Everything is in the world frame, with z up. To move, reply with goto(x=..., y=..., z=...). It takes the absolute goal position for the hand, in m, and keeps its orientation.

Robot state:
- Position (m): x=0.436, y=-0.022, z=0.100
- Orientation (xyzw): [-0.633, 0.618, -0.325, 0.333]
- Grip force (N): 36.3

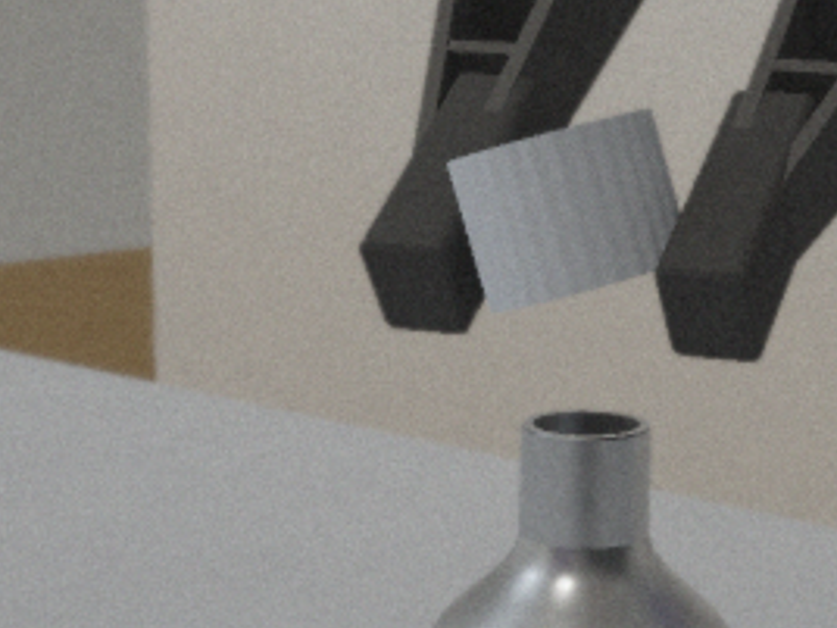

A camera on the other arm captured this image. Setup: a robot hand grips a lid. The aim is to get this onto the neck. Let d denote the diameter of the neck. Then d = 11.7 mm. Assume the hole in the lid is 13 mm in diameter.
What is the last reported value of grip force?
36.3 N
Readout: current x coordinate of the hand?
0.436 m
